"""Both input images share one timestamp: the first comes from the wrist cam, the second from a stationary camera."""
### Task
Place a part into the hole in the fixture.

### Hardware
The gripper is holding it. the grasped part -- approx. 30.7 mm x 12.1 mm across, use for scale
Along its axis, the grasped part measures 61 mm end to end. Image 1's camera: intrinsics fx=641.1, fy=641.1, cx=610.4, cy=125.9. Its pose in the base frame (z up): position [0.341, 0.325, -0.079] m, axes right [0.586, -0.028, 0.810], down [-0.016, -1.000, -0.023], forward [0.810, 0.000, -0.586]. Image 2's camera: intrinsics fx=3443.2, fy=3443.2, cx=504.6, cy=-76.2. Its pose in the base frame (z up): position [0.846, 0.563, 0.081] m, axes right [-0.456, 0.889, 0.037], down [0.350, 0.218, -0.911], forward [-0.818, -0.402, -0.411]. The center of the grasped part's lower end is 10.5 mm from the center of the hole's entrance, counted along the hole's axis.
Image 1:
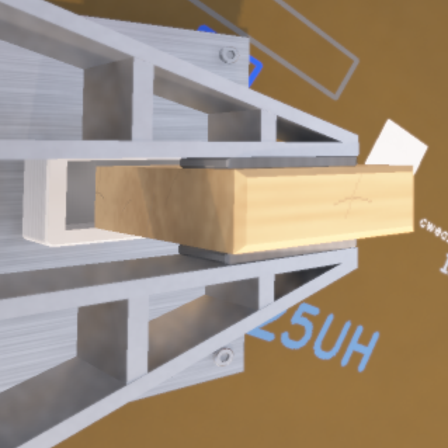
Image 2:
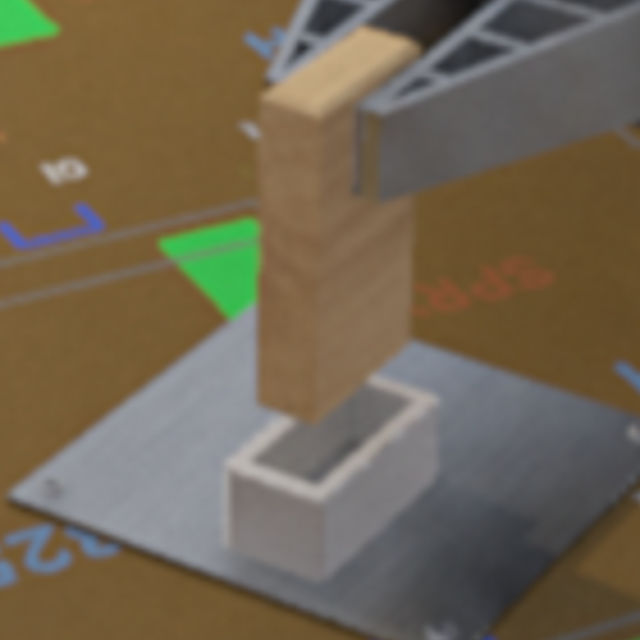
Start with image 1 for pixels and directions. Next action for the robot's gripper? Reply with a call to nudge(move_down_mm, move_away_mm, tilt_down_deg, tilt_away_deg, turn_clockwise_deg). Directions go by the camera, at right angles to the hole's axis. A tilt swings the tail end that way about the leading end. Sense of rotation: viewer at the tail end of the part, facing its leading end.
nudge(0.1, -0.5, 0, 0, 0)
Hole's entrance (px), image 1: (159, 191)
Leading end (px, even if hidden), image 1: (180, 192)
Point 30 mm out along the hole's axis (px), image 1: (219, 196)
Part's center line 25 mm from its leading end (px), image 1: (234, 196)
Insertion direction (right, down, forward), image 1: [-0.81, 0.02, 0.59]
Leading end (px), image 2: (333, 380)
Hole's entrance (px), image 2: (333, 430)
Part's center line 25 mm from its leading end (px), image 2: (336, 254)
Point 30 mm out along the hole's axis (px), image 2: (336, 280)
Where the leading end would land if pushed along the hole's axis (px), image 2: (332, 431)
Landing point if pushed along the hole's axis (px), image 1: (161, 190)

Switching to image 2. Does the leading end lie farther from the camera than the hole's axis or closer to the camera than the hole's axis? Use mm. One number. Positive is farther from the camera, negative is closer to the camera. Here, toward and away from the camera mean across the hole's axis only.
-0.5

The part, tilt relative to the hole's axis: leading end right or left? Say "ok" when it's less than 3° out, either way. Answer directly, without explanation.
ok

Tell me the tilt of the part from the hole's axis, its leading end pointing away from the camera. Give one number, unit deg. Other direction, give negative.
0
